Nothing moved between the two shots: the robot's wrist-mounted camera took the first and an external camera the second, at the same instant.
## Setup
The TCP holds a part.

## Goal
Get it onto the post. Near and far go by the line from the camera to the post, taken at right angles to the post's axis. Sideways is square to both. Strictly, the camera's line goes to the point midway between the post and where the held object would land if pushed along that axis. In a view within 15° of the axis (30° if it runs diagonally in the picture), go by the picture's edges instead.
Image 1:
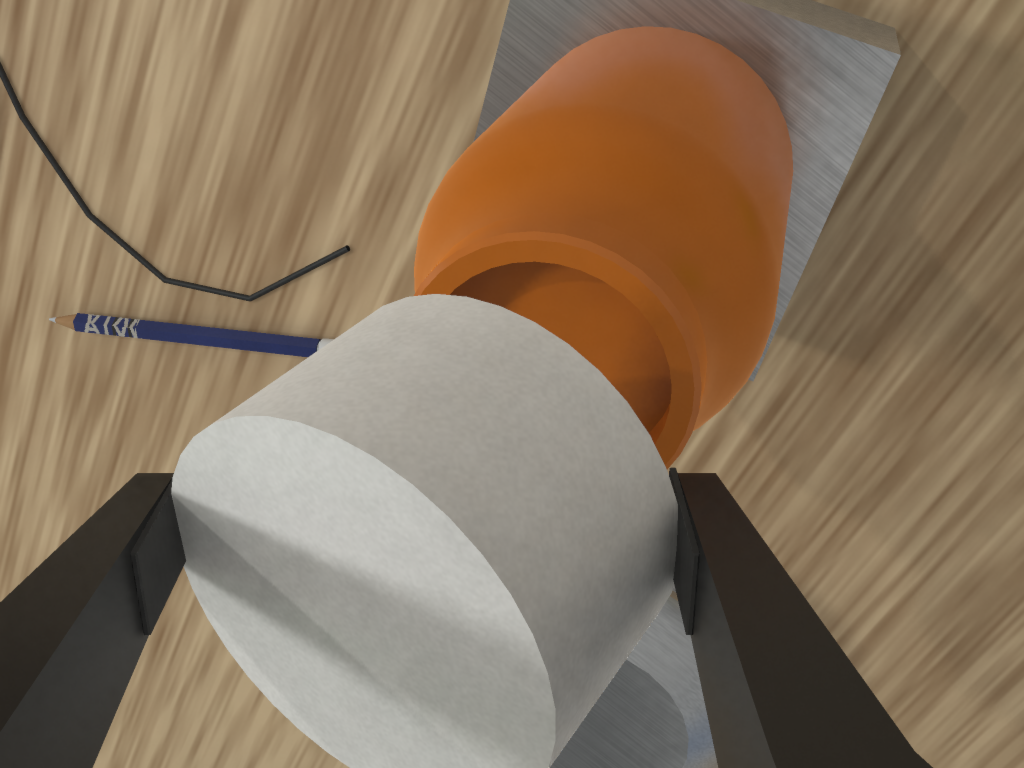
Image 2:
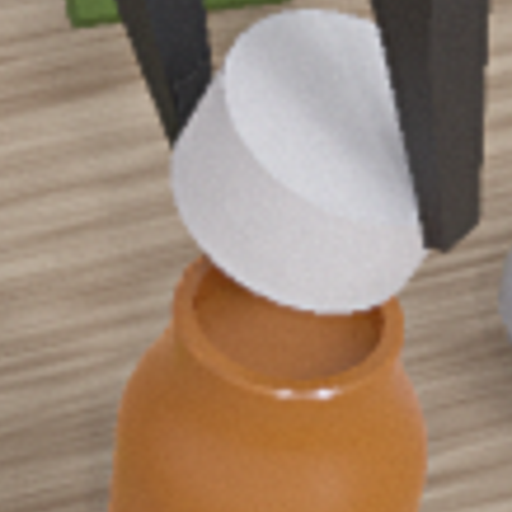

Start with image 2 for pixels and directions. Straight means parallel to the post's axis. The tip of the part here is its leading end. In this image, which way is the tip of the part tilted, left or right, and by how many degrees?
Left, 17 degrees

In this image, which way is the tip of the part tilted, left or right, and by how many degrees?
Left, 17 degrees

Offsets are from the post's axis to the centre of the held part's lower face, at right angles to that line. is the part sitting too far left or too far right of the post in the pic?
too far left

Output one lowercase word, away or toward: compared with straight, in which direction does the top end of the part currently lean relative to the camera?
toward

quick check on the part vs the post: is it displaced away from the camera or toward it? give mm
toward the camera, 1.1 mm

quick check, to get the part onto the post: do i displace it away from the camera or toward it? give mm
away from the camera, 1.1 mm

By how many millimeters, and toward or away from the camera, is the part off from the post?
1.1 mm toward the camera.
